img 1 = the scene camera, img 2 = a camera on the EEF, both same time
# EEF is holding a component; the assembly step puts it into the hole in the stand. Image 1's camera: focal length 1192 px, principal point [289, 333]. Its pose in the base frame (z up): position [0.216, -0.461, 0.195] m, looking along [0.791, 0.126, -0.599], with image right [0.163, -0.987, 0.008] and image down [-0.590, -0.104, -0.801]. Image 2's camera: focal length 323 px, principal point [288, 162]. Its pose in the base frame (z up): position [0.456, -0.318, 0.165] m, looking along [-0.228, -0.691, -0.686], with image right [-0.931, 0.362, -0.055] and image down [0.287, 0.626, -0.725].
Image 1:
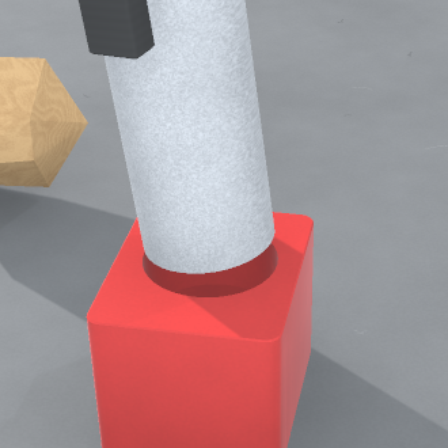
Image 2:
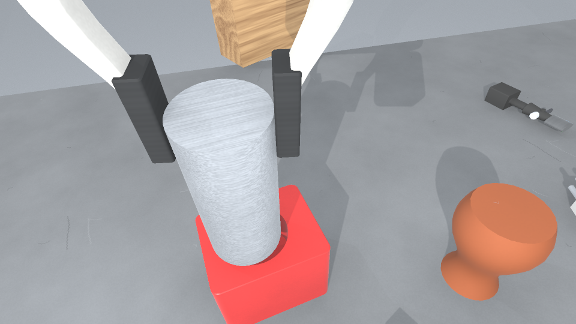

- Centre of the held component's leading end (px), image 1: [209, 237]
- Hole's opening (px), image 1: [210, 258]
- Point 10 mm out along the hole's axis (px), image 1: [208, 222]
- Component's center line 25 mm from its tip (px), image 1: [193, 141]
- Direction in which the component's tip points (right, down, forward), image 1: [0.10, 0.80, 0.59]
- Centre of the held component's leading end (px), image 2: [246, 232]
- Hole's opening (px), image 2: [253, 233]
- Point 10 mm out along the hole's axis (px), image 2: [250, 220]
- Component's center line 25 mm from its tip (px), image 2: [239, 200]
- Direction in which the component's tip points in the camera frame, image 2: [0.01, 0.65, 0.76]
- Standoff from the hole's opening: 3.9 mm
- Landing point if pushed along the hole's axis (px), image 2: [247, 237]
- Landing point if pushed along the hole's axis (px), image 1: [209, 251]

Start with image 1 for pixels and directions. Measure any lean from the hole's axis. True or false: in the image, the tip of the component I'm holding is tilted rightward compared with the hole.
True

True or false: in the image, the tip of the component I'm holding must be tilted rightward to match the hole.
False

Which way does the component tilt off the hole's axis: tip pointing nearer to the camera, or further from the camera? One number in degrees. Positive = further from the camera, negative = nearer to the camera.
-1.2

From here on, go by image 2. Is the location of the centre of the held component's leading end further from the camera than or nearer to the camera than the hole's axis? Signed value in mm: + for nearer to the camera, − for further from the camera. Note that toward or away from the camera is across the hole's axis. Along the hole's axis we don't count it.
+1.1

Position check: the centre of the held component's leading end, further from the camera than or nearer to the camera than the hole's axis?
Nearer

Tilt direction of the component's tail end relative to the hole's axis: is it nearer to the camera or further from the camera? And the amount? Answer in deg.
6.4° nearer
